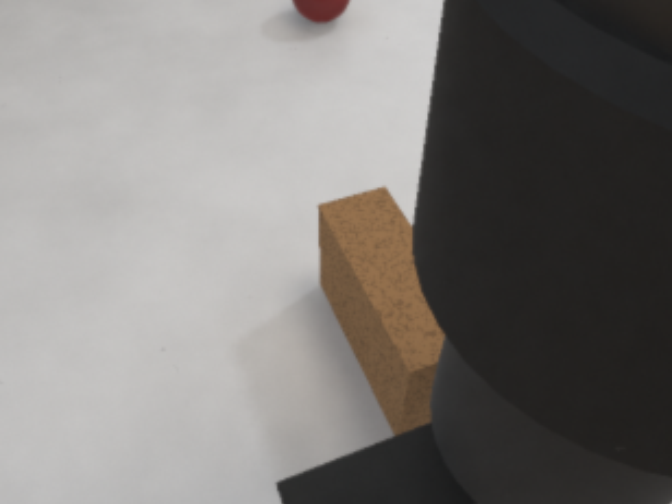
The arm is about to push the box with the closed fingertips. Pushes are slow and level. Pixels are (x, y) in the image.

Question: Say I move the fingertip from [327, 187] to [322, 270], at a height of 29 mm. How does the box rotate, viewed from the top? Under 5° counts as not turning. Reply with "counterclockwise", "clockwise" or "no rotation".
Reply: counterclockwise
